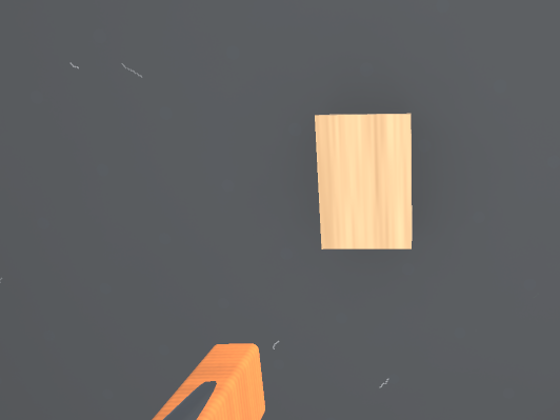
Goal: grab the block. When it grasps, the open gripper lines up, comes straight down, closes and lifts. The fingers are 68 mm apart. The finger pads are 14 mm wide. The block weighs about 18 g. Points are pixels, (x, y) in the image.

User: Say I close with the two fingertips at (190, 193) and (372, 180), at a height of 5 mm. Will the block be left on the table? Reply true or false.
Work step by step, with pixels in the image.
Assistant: Way in: a finger hits the block at (375, 209).
Answer: true
